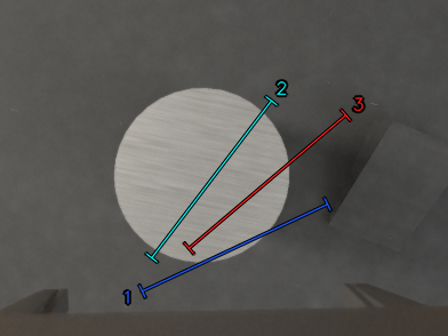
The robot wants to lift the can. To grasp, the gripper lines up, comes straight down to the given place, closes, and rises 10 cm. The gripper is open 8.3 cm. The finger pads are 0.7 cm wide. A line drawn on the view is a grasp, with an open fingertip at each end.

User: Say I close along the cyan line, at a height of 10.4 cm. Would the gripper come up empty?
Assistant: No
